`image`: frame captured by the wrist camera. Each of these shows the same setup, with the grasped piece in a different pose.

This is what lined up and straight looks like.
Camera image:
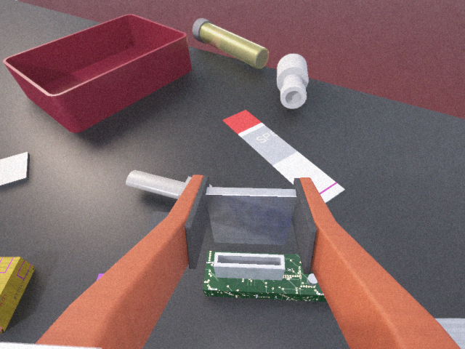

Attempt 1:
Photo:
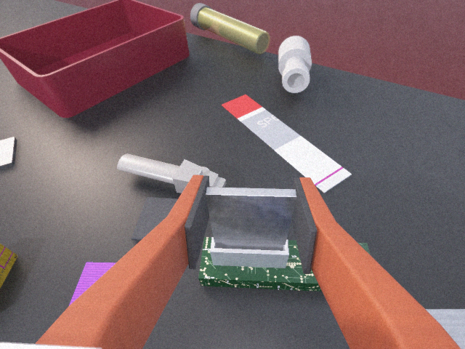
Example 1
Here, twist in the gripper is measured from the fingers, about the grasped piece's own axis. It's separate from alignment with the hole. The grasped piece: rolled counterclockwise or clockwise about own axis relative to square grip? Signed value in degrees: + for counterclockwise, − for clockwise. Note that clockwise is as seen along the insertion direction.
0
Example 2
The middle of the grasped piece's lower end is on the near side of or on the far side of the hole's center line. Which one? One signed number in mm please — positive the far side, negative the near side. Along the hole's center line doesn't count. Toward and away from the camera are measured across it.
0.2
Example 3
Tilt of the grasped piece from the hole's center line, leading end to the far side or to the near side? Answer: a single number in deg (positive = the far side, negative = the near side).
0
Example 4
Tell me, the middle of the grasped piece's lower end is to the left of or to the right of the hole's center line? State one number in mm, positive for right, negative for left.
0.0
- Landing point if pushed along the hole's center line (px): (249,244)

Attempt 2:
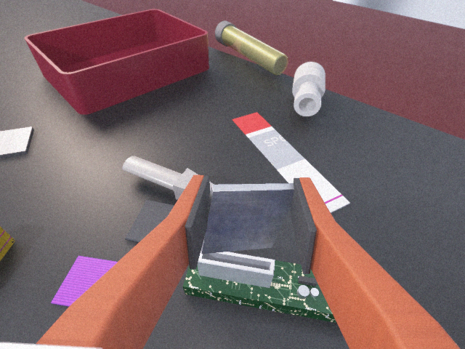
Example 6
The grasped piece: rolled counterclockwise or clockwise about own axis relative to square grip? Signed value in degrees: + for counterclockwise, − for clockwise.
17
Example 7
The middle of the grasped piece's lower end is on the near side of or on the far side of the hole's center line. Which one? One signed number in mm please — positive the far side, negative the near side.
-0.2
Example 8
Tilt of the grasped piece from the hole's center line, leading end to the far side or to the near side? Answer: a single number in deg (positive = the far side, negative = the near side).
-8
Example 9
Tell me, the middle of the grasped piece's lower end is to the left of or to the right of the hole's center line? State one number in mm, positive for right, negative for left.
0.0
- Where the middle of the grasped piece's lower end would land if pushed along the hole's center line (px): (236,260)

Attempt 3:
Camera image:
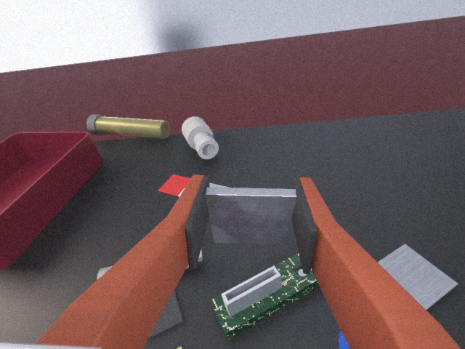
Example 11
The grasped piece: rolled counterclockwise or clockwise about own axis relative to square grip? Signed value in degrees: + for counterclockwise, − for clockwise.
0
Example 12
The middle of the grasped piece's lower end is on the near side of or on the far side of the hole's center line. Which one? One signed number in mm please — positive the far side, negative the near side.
-5.8
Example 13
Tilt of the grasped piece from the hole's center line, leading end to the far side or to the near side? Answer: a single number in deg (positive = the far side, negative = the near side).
10
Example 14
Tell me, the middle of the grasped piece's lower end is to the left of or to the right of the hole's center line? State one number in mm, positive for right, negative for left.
2.4
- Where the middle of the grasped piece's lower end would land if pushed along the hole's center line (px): (257,292)

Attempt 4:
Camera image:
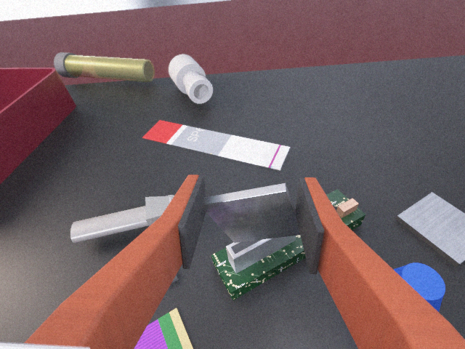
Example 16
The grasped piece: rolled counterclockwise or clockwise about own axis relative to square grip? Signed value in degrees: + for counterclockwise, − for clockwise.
1
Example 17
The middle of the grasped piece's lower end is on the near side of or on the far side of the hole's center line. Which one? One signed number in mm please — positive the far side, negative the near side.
-4.0
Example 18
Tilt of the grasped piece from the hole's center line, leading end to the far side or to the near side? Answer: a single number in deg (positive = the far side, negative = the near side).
8
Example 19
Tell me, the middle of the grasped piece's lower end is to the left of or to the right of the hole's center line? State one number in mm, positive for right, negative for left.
2.3
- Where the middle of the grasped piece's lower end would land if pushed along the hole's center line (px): (267,242)

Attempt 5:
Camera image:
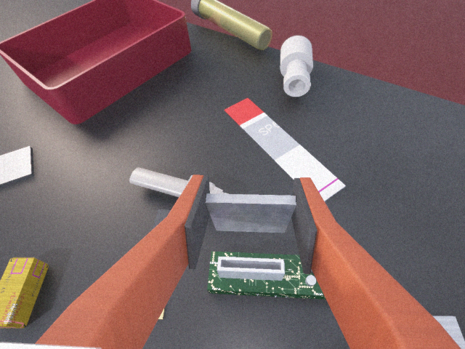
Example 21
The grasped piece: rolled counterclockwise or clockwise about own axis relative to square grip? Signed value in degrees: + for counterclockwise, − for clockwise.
0
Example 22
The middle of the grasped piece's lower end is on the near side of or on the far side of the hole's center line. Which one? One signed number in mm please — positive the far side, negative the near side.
8.8
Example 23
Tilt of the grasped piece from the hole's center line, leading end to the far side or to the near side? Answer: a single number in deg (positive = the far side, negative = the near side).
7
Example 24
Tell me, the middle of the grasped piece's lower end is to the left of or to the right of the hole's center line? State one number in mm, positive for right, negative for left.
-0.6
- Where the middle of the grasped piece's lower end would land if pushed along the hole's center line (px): (249,248)

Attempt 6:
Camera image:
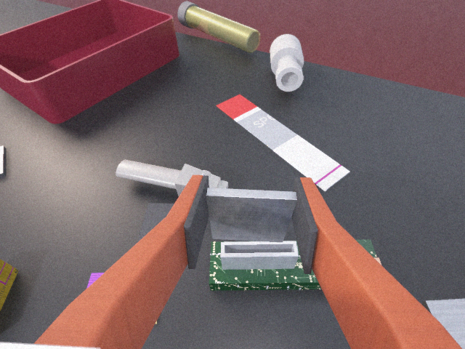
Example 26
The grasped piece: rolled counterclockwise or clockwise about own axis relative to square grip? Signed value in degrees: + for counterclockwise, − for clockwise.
0
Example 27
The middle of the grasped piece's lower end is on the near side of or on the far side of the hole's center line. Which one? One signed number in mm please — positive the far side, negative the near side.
2.1
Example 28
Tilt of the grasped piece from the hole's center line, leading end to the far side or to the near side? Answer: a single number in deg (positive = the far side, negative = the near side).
3
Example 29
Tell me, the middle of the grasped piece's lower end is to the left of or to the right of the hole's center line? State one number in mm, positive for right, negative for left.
-5.8
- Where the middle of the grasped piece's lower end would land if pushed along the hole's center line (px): (247,243)

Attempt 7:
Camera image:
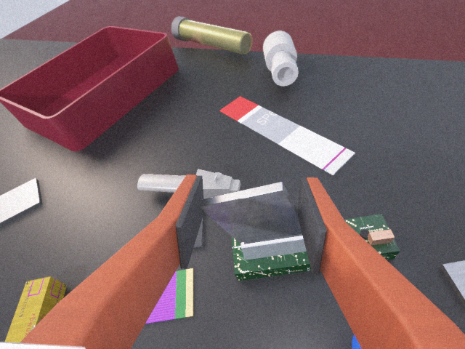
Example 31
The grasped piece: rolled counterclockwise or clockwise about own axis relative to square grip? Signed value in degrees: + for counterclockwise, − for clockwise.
1
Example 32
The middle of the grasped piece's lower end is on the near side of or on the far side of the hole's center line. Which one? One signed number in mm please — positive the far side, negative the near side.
-7.0
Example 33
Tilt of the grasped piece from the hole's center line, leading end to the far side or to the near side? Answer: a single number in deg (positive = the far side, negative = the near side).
2
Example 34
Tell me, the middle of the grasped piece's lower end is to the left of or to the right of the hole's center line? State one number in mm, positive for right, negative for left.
-1.9
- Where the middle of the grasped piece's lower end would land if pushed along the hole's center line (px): (273,248)
